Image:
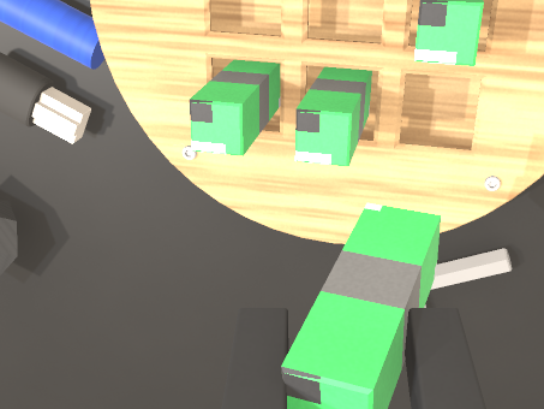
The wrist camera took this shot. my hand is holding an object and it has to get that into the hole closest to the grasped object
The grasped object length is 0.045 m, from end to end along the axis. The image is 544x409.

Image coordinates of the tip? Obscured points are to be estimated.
(403, 236)
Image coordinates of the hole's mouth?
(438, 113)
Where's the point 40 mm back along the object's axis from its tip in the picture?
(336, 389)
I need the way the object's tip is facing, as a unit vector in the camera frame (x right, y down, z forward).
[0.36, -0.60, 0.71]
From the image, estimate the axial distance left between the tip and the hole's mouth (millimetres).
76 mm
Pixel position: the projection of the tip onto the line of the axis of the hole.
(422, 236)
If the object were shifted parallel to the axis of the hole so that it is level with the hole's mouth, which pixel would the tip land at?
(425, 114)
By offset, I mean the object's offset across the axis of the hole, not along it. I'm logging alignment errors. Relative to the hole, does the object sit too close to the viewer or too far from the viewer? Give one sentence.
It sits too far from the viewer.
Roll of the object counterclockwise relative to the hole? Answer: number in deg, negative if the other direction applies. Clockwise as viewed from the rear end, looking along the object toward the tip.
1
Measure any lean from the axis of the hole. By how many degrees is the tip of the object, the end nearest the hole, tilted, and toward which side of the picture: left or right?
9° to the right
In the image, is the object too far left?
Yes
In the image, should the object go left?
No
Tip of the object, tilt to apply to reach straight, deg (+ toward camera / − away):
-12°
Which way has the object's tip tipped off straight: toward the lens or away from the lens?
Toward the lens, by 12°.
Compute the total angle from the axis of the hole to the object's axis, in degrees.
15 deg
